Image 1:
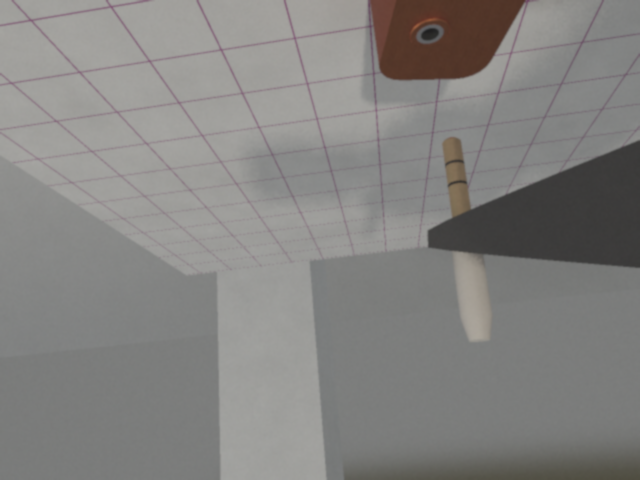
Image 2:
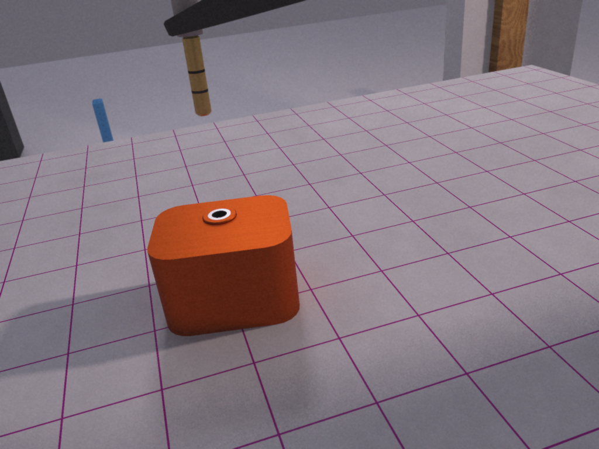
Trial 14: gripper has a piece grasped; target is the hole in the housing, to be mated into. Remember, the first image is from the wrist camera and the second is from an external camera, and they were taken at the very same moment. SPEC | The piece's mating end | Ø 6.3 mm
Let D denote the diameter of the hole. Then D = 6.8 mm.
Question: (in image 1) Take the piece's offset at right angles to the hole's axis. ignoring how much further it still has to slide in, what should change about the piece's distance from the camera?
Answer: make it farther
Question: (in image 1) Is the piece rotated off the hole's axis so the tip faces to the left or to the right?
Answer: Right
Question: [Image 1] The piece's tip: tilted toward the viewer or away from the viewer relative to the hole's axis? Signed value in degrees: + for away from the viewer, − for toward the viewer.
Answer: 1
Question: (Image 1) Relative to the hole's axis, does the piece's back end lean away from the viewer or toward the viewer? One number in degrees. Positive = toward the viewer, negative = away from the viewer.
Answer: 1
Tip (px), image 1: (451, 140)
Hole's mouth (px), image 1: (429, 34)
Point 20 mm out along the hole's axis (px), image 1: (438, 80)
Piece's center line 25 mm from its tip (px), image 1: (460, 208)
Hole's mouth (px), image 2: (219, 214)
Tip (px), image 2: (203, 114)
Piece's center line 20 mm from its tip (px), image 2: (195, 62)
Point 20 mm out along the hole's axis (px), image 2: (211, 172)
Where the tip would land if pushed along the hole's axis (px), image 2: (221, 214)
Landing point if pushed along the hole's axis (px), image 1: (431, 32)
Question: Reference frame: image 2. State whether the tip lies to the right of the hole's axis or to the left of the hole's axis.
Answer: Right
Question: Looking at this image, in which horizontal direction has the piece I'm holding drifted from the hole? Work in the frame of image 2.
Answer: To the right.
